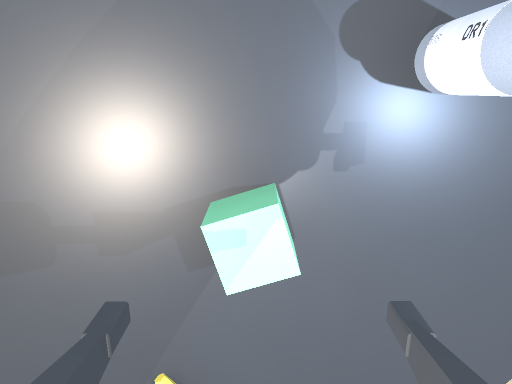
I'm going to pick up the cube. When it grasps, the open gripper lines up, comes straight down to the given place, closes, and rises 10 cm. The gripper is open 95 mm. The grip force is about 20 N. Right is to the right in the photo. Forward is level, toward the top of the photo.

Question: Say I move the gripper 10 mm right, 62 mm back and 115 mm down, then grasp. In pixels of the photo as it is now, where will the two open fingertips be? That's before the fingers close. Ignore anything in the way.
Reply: (205, 292) and (336, 292)

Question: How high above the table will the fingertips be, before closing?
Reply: 31 mm

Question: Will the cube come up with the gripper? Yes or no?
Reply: No
